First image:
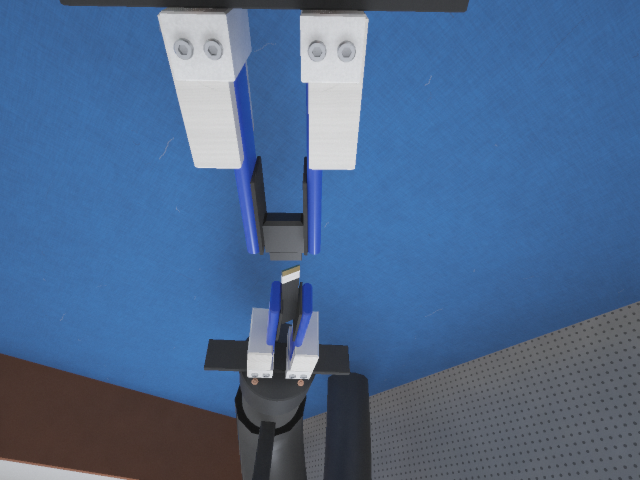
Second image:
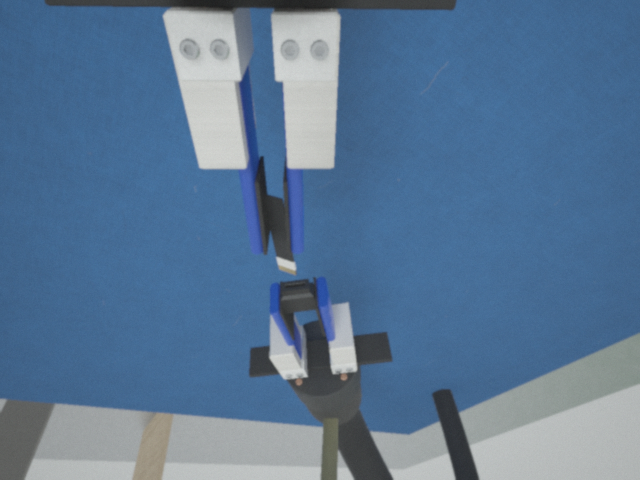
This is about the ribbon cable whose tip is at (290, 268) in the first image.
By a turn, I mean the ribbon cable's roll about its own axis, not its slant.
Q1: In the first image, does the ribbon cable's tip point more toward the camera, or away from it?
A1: Toward
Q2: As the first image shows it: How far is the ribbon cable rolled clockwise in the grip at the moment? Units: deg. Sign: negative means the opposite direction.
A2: -27
